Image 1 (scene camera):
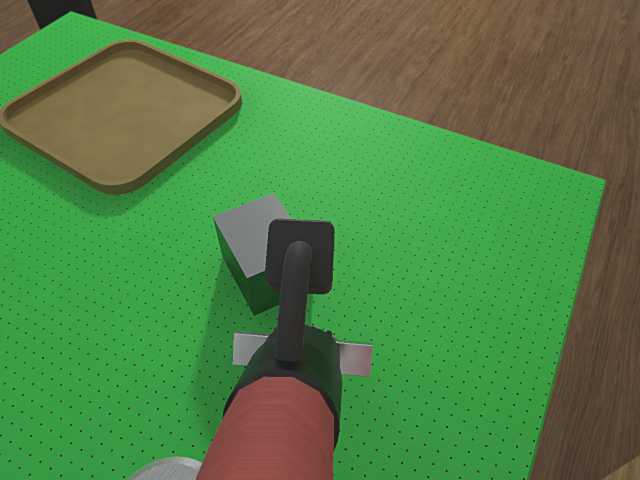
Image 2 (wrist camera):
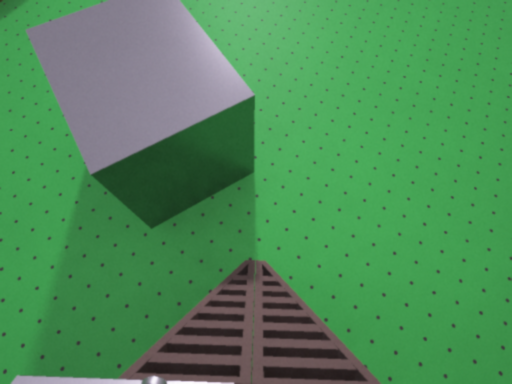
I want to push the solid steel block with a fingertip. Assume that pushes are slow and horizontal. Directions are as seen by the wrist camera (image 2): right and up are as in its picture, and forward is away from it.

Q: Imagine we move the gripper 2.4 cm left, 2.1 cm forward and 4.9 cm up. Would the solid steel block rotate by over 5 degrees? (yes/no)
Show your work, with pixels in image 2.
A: The push goes from (255, 268) to (201, 145).
In image 2, it goes mostly up.
The center of mass is at (157, 111). Projected to the push's height, it's at (163, 124).
The push's line passes right of the center of mass.
Pushing up, right of the center of mass, turns it counterclockwise.
Answer: yes

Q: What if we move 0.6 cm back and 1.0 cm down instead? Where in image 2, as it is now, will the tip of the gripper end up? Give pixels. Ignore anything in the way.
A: (255, 301)
